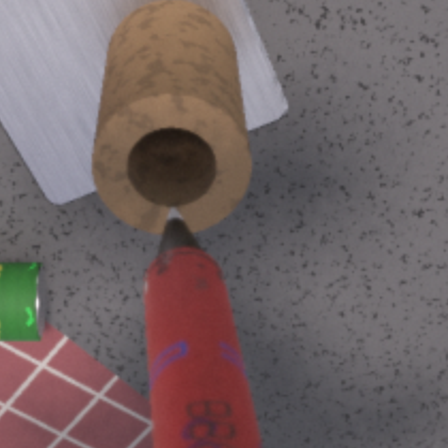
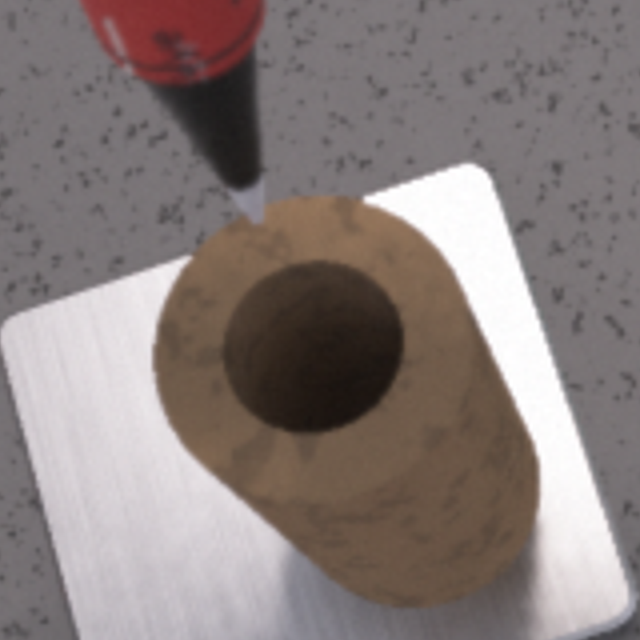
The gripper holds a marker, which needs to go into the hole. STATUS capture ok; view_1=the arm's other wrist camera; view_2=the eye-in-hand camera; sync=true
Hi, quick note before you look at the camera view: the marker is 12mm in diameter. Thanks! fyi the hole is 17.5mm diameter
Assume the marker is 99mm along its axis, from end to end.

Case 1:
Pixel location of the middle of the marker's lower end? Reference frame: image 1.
[173, 210]

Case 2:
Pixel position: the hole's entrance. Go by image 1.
[171, 168]

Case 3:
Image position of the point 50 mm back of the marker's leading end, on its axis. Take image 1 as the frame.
[195, 365]

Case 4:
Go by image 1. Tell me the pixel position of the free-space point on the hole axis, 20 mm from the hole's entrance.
[171, 222]

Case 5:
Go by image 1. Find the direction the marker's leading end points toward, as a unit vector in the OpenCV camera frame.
[-0.09, -0.43, 0.90]

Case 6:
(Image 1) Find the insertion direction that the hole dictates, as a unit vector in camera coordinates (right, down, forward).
[-0.03, -0.56, 0.83]

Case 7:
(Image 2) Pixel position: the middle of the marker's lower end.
[257, 217]

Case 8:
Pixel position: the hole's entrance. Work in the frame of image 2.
[313, 346]

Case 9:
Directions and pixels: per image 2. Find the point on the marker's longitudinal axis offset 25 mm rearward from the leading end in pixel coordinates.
[188, 34]

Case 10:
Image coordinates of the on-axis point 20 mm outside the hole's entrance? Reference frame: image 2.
[255, 268]

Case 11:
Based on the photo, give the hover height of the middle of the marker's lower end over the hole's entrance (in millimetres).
22.2 mm

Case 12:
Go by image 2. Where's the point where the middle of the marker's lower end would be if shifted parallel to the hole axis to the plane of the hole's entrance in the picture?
[321, 309]

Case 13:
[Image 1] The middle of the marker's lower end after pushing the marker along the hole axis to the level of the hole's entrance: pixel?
[173, 150]

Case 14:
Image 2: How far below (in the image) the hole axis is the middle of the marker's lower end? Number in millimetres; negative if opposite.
-3.7

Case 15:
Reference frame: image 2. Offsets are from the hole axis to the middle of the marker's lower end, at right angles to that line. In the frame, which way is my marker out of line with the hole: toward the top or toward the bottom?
top

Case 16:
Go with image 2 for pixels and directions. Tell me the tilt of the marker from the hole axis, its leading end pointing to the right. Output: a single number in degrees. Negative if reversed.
-4

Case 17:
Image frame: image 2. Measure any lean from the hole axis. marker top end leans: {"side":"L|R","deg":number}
{"side":"R","deg":4}

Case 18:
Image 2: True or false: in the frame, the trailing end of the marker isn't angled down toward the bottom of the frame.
True

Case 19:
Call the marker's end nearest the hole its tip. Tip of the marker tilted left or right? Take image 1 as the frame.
Left

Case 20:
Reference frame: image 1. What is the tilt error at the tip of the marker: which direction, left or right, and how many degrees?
Left, 3°

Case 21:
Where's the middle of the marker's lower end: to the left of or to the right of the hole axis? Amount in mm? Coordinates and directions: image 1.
Right, 0.3 mm

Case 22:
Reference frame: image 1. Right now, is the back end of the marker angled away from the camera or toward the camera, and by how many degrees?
Toward the camera, 8 degrees
